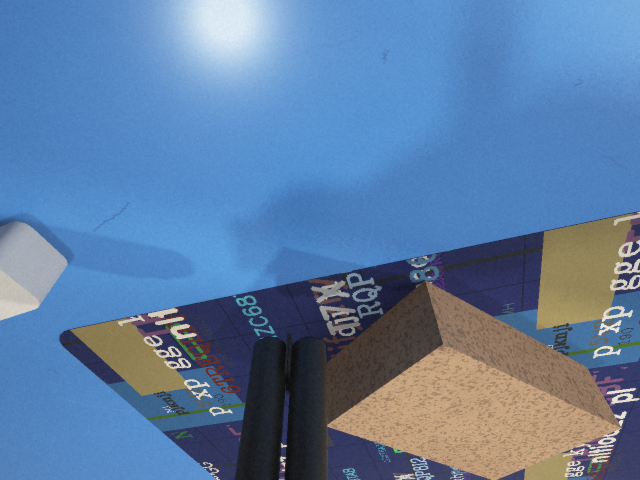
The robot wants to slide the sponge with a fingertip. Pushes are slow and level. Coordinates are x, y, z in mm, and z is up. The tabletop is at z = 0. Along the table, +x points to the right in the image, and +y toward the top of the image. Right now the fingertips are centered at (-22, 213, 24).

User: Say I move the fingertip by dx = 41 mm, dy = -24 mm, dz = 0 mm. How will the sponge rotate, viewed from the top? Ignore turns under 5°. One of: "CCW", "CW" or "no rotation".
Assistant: no rotation

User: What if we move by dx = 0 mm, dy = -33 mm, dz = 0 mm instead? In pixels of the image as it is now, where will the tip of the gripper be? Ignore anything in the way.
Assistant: (294, 395)

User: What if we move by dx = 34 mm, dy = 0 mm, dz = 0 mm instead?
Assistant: (390, 345)
